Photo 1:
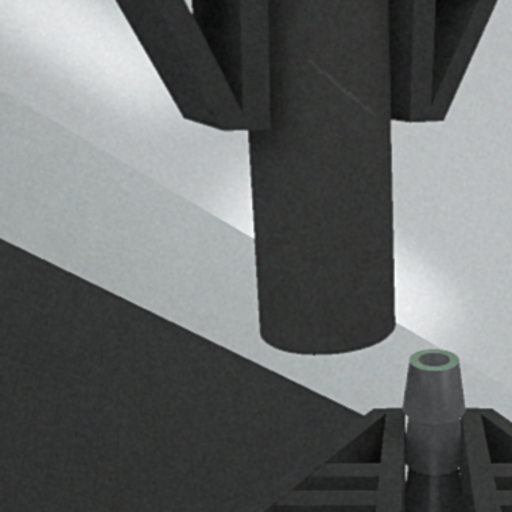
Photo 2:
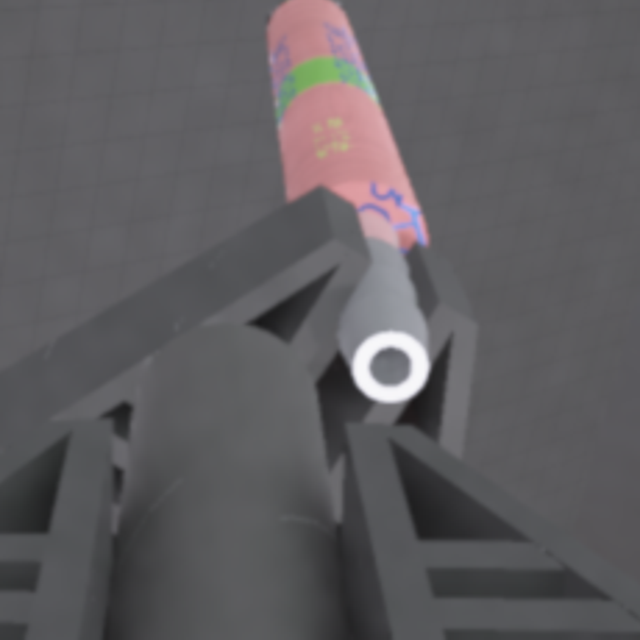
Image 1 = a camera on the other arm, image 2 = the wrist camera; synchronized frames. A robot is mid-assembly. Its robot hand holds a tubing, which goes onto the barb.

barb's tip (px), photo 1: [434, 359]
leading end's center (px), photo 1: [328, 330]
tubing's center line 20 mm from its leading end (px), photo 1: [320, 119]
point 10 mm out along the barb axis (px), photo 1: [434, 269]
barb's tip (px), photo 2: [390, 367]
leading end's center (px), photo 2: [226, 408]
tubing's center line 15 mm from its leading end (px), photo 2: [226, 521]
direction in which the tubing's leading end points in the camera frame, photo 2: [0.00, -0.15, 0.99]
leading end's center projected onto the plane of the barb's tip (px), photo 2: [226, 369]
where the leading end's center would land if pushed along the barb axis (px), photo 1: [330, 388]

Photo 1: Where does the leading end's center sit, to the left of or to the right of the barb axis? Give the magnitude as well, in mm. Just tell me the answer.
11 mm left

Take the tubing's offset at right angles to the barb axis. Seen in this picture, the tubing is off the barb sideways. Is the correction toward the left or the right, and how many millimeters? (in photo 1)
Toward the right, 11 mm

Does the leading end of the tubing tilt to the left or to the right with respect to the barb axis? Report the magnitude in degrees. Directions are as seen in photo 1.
1° right

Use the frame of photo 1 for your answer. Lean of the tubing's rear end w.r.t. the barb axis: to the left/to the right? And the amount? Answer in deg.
1° left

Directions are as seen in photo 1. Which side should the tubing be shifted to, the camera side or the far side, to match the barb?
The far side, 6 mm.

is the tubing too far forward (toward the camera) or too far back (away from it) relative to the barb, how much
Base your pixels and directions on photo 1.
too far forward, 6 mm

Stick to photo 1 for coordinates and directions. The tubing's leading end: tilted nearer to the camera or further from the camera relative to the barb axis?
nearer

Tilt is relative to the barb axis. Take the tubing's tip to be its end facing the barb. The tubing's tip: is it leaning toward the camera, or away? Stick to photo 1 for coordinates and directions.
toward
